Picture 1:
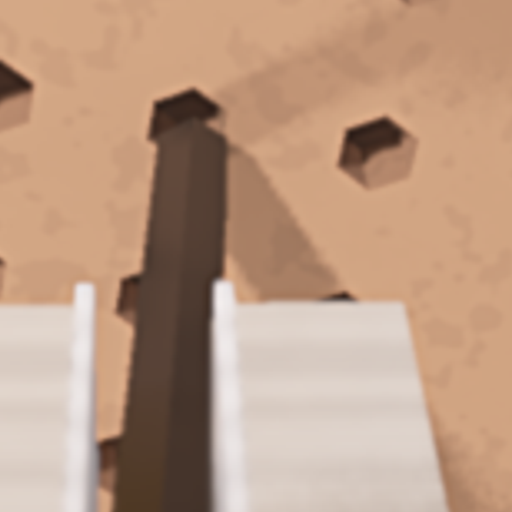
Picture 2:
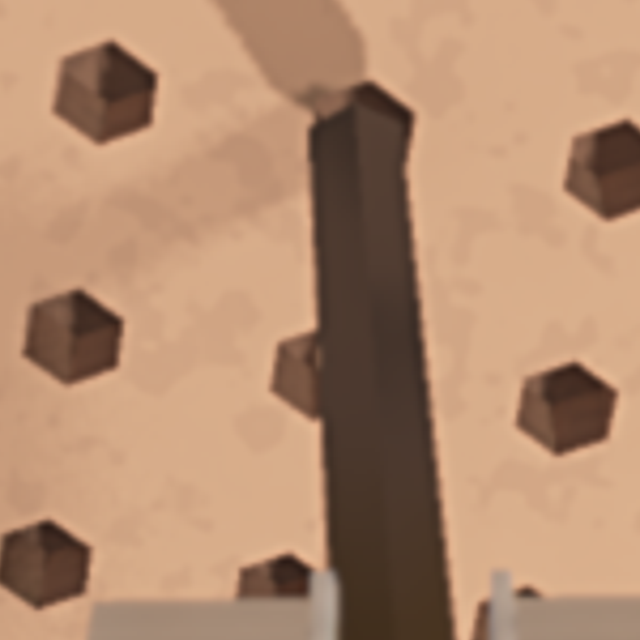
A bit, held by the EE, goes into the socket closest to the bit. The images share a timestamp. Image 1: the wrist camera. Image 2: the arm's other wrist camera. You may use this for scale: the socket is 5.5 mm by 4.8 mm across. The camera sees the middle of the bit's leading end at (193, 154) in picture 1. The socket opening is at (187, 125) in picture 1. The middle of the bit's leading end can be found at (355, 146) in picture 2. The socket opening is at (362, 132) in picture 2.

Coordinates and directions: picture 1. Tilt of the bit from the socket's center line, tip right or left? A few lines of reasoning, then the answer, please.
Tip at (193, 154)
30 mm back along its center line: (175, 388)
If it were straight, that would be at (207, 458)
The difference has a component of 29.0 px left
At about 20.92 px/mm, that's 29.0 / 20.92 = 1.4 mm
Its rear end leans asin(1.4 / 30) = 3° that way, so its tip points right
So: Right
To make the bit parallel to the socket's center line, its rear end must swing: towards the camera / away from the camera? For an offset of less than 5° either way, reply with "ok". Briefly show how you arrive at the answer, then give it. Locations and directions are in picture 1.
Tip at (193, 154)
30 mm back along its center line: (175, 388)
If it were straight, that would be at (207, 458)
The difference has a component of 67.6 px towards the camera
At about 17.58 px/mm, that's 67.6 / 17.58 = 3.8 mm
Its rear end leans asin(3.8 / 30) = 7° that way, so its tip points away from the camera
So: Away
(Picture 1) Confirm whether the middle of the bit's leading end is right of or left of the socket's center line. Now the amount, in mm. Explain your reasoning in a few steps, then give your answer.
Tip at (193, 154), socket at (187, 125)
Gap along the axis ≈ 2.8 mm
Pushed straight in, it lands at (192, 132)
Its miss has a component of 4.5 px right
Scale that way ≈ 15.89 px/mm
Offset = 4.5 / 15.89 = 0.3 mm
So: Right, 0.3 mm
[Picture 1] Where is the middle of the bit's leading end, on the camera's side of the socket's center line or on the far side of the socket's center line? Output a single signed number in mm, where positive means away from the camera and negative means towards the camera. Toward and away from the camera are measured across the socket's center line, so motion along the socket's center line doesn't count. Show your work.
Picture 1: tip at (193, 154), socket at (187, 125)
Picture 2: tip at (355, 146), socket at (362, 132)
Let g be the gap along the axis, d the offset away from picture 1's camera, and s the offset to the right in picture 1
s ≈ 0.3 mm
In picture 1 it looks 1.7 mm out along the axis: 0.47 g + 0.88 d = 1.7
In picture 2 it looks 0.7 mm out along the axis: 0.38 g - 0.92 d + 0.08 s = 0.7
Solving: g = 2.8 mm, d = 0.4 mm
So: 0.4
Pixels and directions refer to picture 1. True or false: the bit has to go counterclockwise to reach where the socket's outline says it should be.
False.
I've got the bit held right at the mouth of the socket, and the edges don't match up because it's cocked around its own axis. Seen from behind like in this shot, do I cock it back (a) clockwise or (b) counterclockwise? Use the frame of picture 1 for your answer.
a
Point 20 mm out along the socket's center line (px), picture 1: (194, 302)
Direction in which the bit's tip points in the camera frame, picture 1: [0.04, -0.25, 0.97]
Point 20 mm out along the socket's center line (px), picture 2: (355, 323)
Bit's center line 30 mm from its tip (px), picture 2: (385, 561)
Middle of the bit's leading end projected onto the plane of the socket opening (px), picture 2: (356, 123)
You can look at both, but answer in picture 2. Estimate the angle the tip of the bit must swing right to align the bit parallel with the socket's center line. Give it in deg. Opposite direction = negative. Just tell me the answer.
3
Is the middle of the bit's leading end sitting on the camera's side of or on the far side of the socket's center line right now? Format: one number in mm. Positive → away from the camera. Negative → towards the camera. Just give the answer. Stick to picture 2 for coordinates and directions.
-0.4
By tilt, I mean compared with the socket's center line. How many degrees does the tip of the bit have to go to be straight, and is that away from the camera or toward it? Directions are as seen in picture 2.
7°, away from the camera
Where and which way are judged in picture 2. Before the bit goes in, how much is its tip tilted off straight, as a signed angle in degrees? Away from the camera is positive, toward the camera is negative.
-7°
